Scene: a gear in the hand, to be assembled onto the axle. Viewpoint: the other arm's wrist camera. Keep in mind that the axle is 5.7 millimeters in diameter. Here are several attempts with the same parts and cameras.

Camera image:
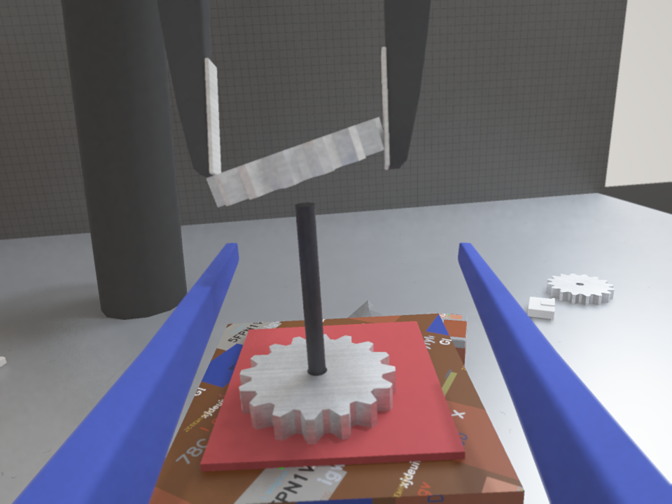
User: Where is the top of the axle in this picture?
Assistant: (304, 204)
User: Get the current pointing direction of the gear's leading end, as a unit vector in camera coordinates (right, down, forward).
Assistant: [0.33, 0.92, 0.23]

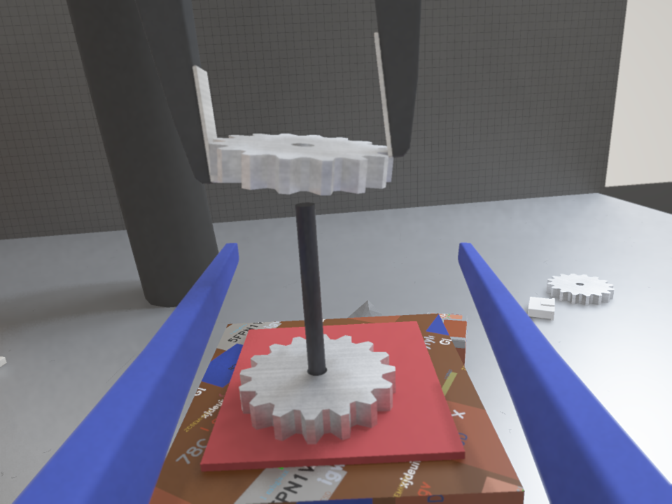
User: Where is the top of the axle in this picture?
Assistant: (304, 204)
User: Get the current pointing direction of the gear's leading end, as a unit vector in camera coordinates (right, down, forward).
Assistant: [-0.06, 0.94, 0.35]

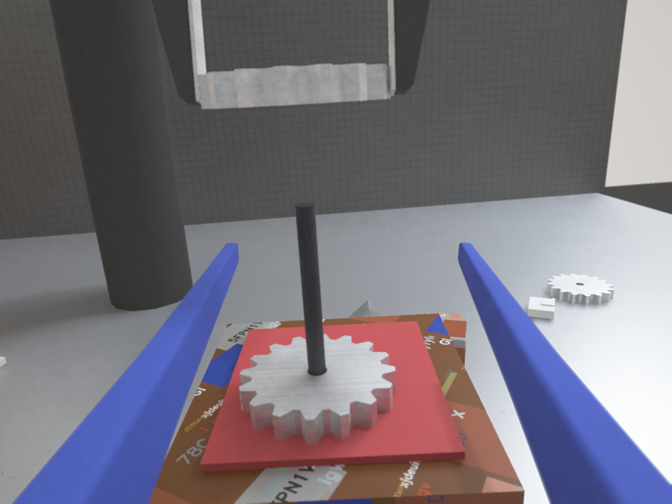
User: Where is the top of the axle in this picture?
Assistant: (304, 204)
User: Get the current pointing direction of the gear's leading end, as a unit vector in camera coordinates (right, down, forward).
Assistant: [0.05, 0.95, 0.31]
